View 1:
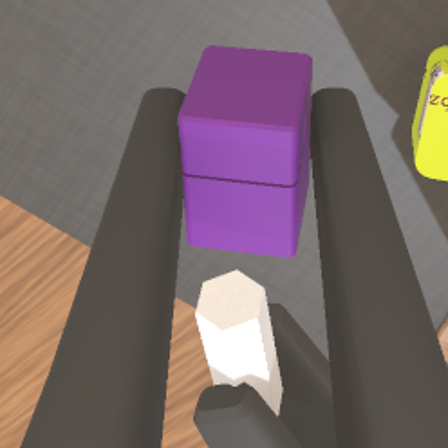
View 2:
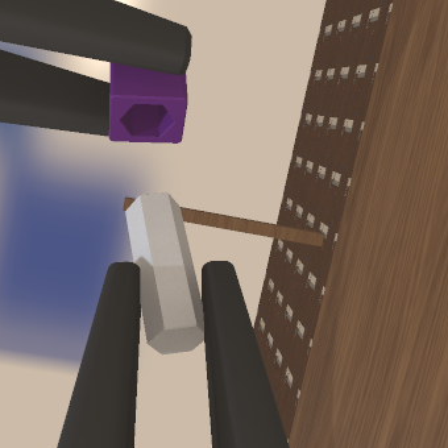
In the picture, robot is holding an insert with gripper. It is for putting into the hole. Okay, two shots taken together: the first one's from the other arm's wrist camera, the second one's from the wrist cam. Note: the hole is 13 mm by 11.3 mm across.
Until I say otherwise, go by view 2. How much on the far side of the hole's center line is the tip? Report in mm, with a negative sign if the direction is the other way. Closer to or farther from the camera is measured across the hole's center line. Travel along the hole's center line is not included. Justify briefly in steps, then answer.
View 2: tip at [152, 208], hole at [147, 121]
View 1: tip at [229, 299], hole at [250, 210]
Let g be the gap along the axis, d the offset away from view 2's camera, and s the offset to the right in view 2
s ≈ 0.7 mm
In view 2 it looks 19.2 mm out along the axis: 0.74 g + 0.67 d = 19.2
In view 1 it looks -3.9 mm across the axis (right is positive): -0.96 d + 0.27 s = -3.9
Solving: g = 22.1 mm, d = 4.3 mm
Answer: +4.3

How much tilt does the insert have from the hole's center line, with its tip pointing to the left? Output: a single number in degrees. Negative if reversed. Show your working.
Tip at [152, 208]
30 mm back along its center line: [176, 326]
If it were straight, that would be at [155, 332]
The difference has a component of 20.1 px to the right
At about 5.07 px/mm, that's 20.1 / 5.07 = 4.0 mm
Its rear end leans asin(4.0 / 30) = 8° that way, so its tip points to the left
Answer: +8

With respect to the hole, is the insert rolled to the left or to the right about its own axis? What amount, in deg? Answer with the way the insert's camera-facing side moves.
1 degree left

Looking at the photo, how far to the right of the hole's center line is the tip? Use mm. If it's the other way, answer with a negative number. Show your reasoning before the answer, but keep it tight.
Tip at [152, 208], hole at [147, 121]
Gap along the axis ≈ 22.0 mm
Pushed straight in, it lands at [150, 133]
Its miss has a component of 3.0 px to the right
Scale that way ≈ 4.18 px/mm
Offset = 3.0 / 4.18 = 0.7 mm
Answer: +0.7

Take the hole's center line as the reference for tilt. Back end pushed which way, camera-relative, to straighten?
Away from the camera.

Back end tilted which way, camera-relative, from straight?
Toward the camera.

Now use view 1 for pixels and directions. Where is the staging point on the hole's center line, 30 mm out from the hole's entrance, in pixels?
[253, 339]

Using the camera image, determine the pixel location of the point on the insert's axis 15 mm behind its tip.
[240, 349]

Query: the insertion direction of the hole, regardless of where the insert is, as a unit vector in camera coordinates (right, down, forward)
[-0.02, -0.85, -0.53]

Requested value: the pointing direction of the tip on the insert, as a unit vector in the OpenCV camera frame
[-0.12, -0.78, -0.62]

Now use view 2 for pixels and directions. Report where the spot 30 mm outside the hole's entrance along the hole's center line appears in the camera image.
[149, 228]

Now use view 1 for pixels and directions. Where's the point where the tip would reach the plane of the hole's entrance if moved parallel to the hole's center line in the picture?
[225, 202]

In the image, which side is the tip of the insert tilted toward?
Left

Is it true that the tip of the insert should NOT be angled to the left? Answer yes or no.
yes
